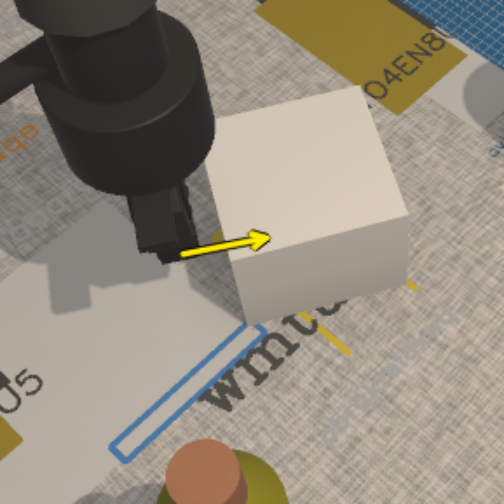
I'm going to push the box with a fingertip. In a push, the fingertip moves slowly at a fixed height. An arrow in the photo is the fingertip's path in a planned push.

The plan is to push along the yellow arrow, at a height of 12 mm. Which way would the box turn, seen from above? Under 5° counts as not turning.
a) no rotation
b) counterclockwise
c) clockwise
a
